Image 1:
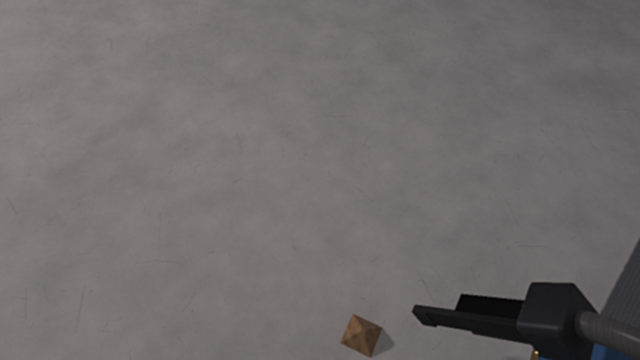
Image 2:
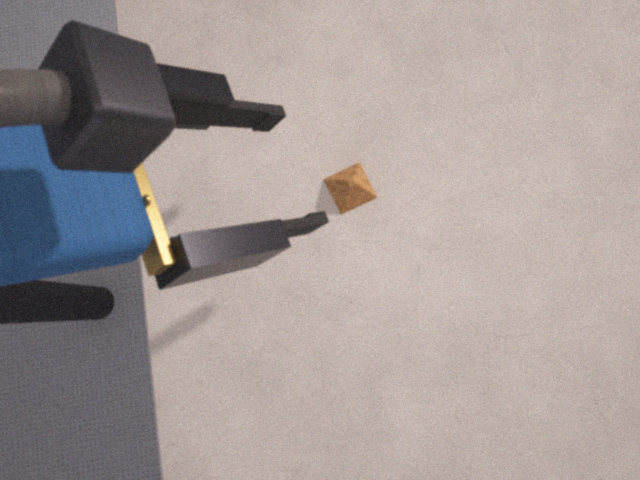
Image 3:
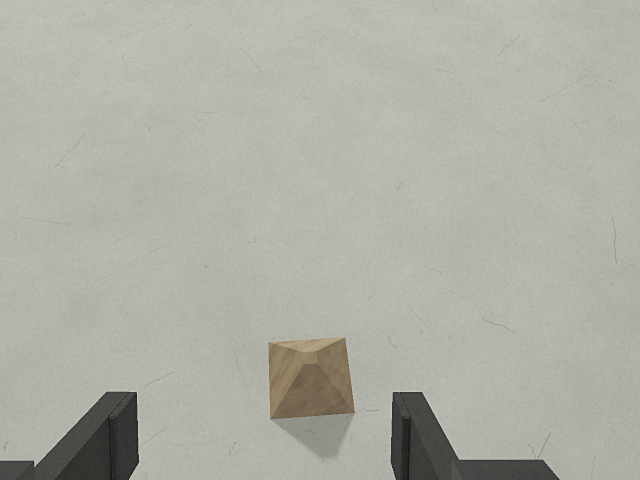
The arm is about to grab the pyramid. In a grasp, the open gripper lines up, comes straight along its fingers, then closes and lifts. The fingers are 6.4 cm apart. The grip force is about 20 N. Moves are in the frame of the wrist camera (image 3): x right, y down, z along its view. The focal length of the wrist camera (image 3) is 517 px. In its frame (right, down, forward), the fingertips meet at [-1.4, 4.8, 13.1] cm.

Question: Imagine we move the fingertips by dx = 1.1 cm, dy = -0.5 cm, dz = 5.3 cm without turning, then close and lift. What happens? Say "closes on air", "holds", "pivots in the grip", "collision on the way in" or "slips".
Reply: slips

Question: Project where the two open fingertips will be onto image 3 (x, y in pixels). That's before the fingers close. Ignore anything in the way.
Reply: [222, 358] and [402, 358]

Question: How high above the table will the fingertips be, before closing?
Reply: 1.1 cm

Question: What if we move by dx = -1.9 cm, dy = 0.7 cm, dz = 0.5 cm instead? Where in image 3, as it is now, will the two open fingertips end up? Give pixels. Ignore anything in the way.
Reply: [72, 447] and [316, 446]

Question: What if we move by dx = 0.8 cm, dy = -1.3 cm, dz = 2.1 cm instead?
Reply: [192, 356] and [409, 357]

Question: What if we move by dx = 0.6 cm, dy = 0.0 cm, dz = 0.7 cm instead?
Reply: [171, 417] and [410, 417]
